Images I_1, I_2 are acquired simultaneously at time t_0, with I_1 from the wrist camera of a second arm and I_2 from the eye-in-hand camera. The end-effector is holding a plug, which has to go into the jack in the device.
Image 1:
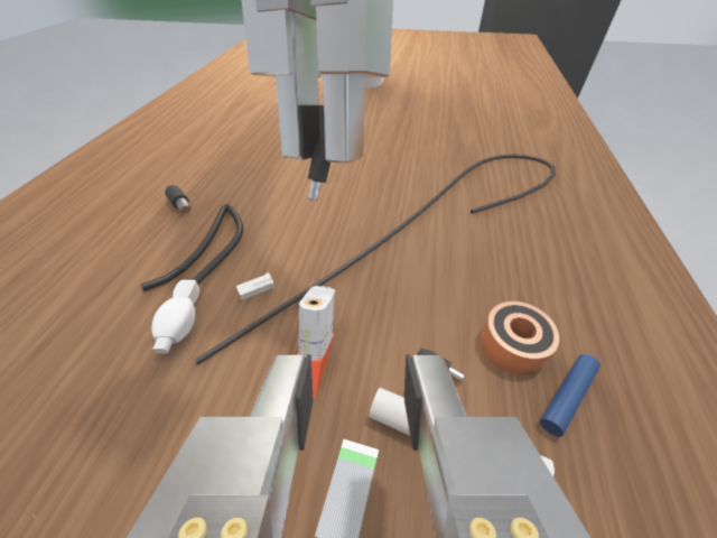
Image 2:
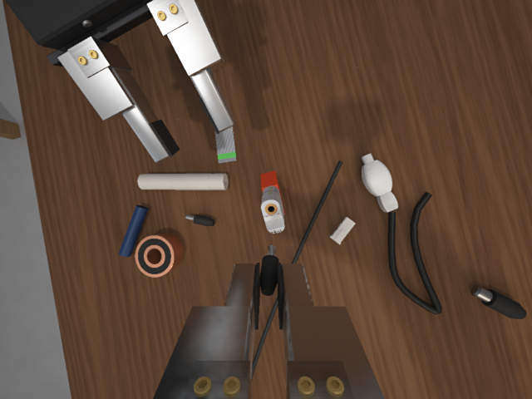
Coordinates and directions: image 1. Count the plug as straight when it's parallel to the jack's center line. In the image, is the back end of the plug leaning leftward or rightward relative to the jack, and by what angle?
Rightward, 10°
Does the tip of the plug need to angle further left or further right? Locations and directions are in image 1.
Further right
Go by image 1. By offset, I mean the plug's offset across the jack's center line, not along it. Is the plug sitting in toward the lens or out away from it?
in
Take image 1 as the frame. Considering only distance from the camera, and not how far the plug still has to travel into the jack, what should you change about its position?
Move it farther from the camera
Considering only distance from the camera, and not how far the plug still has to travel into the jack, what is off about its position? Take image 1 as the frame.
It is too close to the camera
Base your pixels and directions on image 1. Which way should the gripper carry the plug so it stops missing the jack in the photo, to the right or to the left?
It should carry it to the right.
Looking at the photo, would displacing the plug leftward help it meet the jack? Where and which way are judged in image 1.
No
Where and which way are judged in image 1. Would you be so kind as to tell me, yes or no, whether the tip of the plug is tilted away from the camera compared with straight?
No
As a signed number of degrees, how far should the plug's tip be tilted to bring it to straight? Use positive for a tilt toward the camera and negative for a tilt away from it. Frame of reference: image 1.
-11°
